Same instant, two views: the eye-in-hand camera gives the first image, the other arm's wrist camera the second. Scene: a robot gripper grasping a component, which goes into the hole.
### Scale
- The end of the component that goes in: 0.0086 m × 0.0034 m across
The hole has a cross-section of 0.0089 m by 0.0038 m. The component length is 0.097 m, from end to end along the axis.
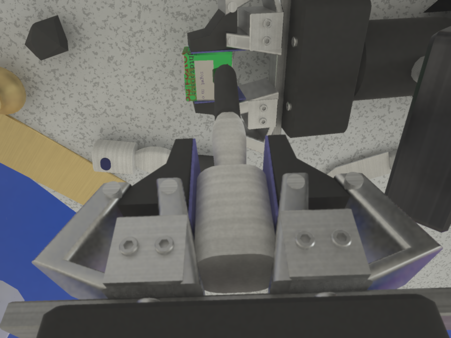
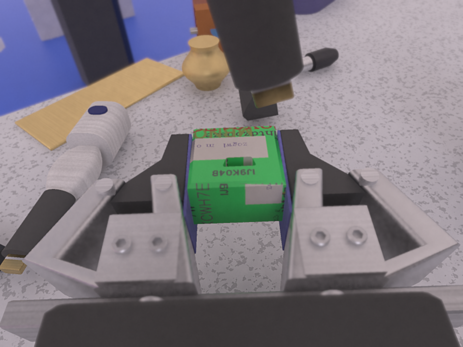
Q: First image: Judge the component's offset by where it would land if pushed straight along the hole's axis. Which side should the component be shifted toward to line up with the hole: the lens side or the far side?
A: the far side

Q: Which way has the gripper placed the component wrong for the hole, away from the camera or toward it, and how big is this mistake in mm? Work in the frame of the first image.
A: Toward the camera, 8.0 mm.

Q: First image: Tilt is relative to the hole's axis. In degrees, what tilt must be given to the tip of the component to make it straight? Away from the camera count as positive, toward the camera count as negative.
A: +15°

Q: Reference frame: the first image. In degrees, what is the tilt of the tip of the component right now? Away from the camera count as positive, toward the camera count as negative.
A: -15°

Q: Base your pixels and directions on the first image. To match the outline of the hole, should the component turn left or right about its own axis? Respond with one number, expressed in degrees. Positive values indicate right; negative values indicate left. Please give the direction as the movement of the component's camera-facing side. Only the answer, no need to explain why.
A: 2
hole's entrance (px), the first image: (216, 75)
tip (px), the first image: (224, 72)
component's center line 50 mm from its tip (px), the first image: (229, 147)
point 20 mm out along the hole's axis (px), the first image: (216, 88)
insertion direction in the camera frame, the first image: [-0.03, -0.54, 0.84]
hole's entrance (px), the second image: (239, 161)
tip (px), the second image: (274, 99)
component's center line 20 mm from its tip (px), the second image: (251, 7)
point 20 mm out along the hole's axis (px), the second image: (237, 97)
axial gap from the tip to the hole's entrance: 21.6 mm
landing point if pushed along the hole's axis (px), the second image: (270, 170)
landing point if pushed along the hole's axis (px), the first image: (223, 60)

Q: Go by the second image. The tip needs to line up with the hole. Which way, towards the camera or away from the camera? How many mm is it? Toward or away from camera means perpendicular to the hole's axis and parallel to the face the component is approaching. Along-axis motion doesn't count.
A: away, 3.5 mm

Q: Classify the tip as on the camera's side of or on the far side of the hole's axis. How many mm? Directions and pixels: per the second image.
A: camera's side, 3.5 mm
